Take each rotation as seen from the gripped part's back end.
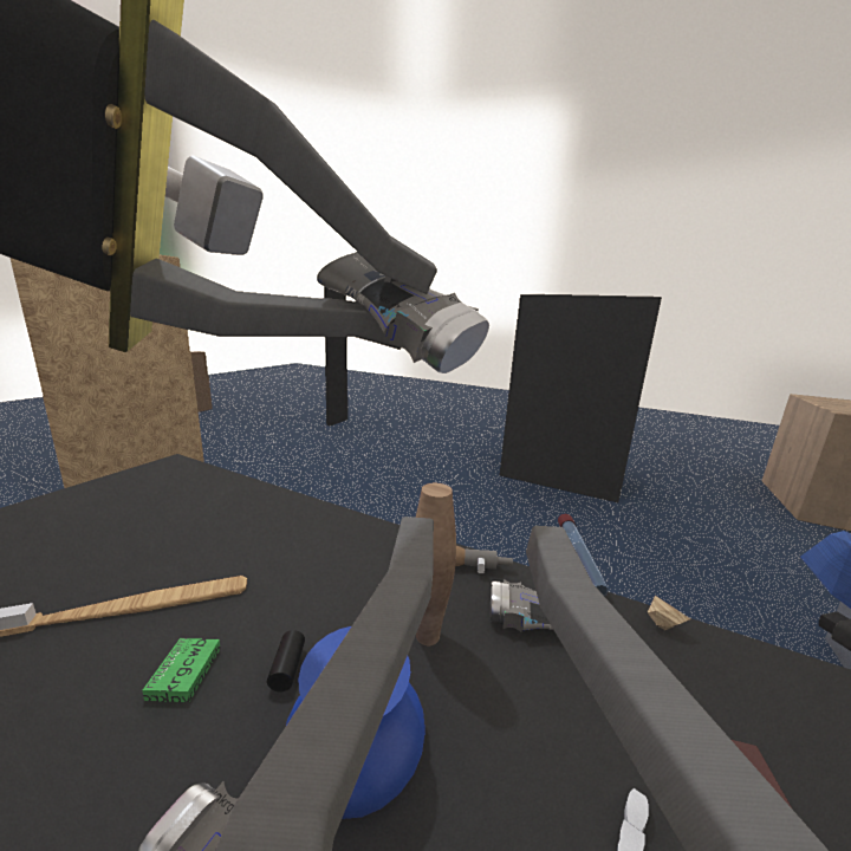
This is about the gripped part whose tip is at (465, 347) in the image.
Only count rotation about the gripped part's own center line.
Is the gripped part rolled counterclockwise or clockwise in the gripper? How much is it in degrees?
16 deg clockwise
